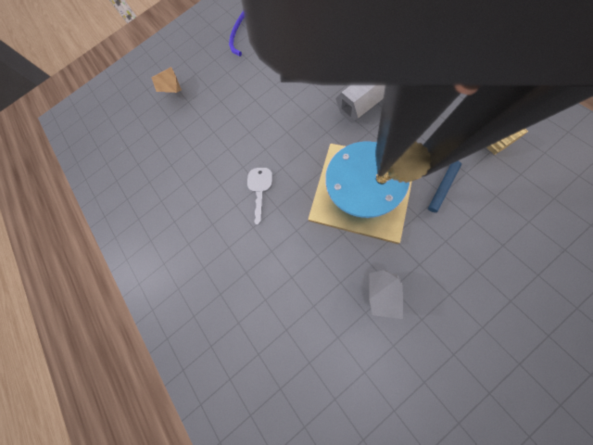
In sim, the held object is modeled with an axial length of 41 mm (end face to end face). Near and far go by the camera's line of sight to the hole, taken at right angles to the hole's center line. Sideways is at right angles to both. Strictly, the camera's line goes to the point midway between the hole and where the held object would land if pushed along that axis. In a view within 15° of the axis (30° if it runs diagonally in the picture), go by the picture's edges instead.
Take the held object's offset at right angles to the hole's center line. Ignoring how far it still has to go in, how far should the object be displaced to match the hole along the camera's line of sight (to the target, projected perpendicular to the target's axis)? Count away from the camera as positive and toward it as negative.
+8.0 mm
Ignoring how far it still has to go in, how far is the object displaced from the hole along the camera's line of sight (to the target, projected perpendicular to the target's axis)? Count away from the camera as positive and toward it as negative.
-8.0 mm
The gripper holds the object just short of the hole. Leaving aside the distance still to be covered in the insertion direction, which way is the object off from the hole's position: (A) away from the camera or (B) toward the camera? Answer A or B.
B
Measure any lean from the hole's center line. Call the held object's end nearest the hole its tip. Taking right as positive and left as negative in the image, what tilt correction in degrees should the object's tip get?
11.7°
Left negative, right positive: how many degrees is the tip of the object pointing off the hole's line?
-11.7°
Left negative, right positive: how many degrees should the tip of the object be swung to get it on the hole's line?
11.7°
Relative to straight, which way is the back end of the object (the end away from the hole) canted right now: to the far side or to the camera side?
Camera side
